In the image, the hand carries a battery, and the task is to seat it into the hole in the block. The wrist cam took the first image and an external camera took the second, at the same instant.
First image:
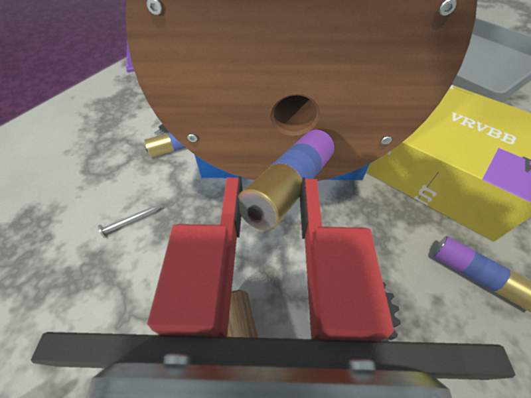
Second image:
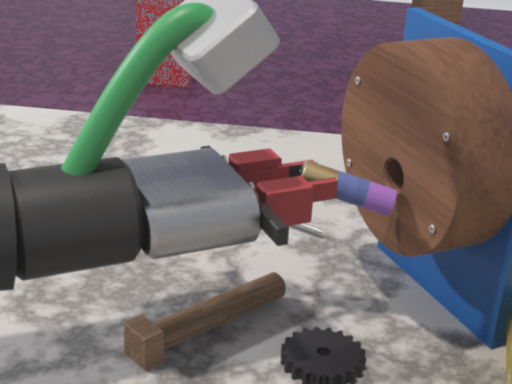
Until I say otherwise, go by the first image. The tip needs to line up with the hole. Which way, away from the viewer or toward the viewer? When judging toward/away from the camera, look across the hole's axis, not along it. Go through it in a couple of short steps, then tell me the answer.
The first image: tip at x=317, y=146, hole at x=295, y=116
The second image: tip at x=391, y=203, hole at x=393, y=175
Let g be the gap along the axis, d the offset away from the first image's camera, and s the offset to the right in the first image
s ≈ 7.9 mm
In the first image it looks 12.7 mm out along the axis: 0.61 g + 0.79 d - 0.05 s = 12.7
In the second image it looks 2.9 mm out along the axis: 0.85 g + 0.16 d - 0.5 s = 2.9
Solving: g = 5.8 mm, d = 12.1 mm
Final answer: Toward
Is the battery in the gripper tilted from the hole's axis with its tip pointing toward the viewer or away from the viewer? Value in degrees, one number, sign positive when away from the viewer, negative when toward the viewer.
22
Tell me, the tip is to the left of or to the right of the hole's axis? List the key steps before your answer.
Tip at x=317, y=146, hole at x=295, y=116
Gap along the axis ≈ 5.7 mm
Pushed straight in, it lands at x=316, y=136
Its miss has a component of 19.4 px to the right
Scale that way ≈ 2.45 px/mm
Offset = 19.4 / 2.45 = 7.9 mm
Final answer: Right
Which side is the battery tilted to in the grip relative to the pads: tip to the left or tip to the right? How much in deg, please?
Right, 28 degrees
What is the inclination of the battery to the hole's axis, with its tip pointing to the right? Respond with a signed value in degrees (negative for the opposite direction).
24
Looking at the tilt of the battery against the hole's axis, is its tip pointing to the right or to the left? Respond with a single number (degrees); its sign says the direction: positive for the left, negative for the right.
-24
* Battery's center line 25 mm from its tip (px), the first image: x=292, y=172
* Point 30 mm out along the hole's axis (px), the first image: x=298, y=172
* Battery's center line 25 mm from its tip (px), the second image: x=346, y=187
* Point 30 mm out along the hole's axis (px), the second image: x=343, y=183
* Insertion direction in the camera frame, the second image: [0.91, -0.14, 0.39]
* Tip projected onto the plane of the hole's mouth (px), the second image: x=401, y=201
